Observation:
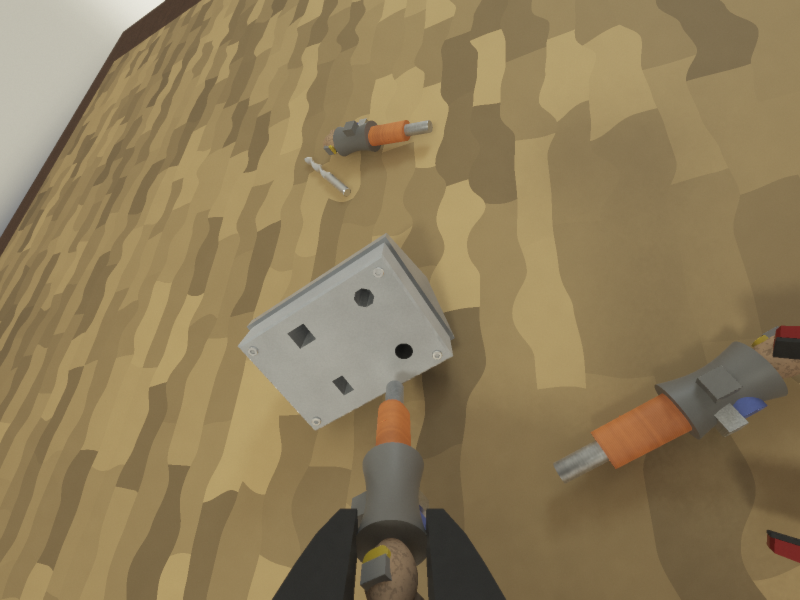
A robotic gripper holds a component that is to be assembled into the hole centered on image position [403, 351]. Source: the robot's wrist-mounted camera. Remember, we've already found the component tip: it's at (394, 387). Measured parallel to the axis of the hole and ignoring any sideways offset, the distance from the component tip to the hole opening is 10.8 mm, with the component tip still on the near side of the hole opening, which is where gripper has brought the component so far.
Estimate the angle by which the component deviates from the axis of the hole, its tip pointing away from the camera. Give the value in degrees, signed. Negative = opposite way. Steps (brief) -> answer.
If it were straight, the component would be seen about 35° from end-on
It's seen about 35° from end-on
Its back end leans 35 - 35 = 0°
Final answer: 0
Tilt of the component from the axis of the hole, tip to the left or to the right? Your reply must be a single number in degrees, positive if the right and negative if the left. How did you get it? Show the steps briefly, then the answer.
Tip at (394, 387)
50 mm back along its center line: (392, 476)
If it were straight, that would be at (389, 476)
The difference has a component of 3.1 px to the right
At about 3.04 px/mm, that's 3.1 / 3.04 = 1.0 mm
Its back end leans asin(1.0 / 50) = 1° that way, so its tip points to the left
Final answer: -1
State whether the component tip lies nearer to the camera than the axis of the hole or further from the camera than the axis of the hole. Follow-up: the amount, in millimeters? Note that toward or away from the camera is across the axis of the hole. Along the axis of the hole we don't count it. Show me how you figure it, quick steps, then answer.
Tip at (394, 387), hole at (403, 351)
Gap along the axis ≈ 10.8 mm
Pushed straight in, it lands at (395, 373)
Its miss has a component of 22.8 px further from the camera
Scale that way ≈ 1.87 px/mm
Offset = 22.8 / 1.87 = 12.2 mm
Final answer: further, 12.2 mm
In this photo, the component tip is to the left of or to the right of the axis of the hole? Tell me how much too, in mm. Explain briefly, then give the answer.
Tip at (394, 387), hole at (403, 351)
Gap along the axis ≈ 10.8 mm
Pushed straight in, it lands at (395, 373)
Its miss has a component of 7.4 px to the left
Scale that way ≈ 2.17 px/mm
Offset = 7.4 / 2.17 = 3.4 mm
Final answer: left, 3.4 mm
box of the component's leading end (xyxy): [386, 379, 403, 394]
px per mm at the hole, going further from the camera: 1.9
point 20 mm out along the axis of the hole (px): (403, 375)
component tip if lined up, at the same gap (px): (403, 363)
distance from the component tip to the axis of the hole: 12.7 mm
